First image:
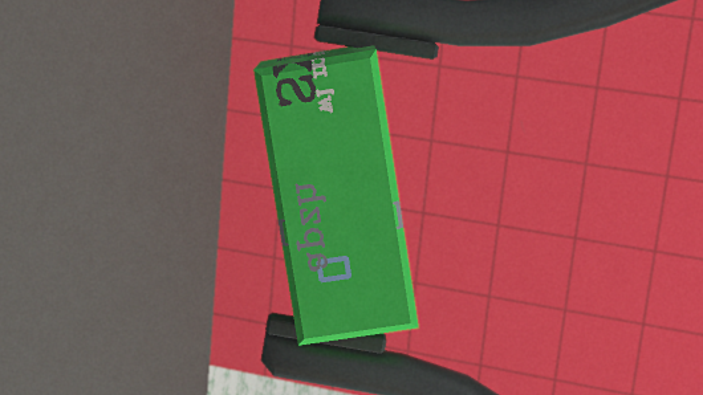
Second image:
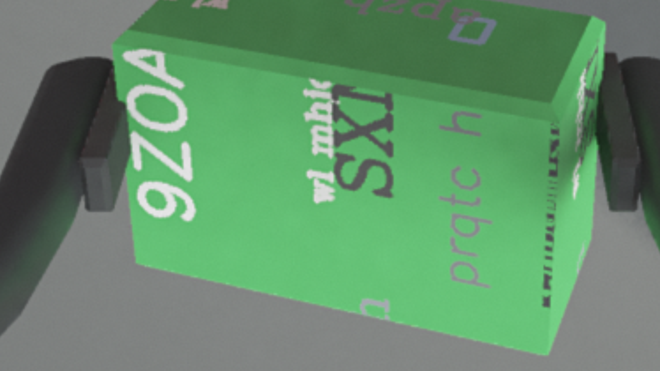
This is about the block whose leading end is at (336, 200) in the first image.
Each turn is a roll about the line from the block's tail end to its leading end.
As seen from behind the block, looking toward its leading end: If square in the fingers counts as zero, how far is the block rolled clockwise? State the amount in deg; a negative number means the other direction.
18
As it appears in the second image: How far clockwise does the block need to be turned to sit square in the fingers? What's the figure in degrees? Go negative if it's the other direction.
-18
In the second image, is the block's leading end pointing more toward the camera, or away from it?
away
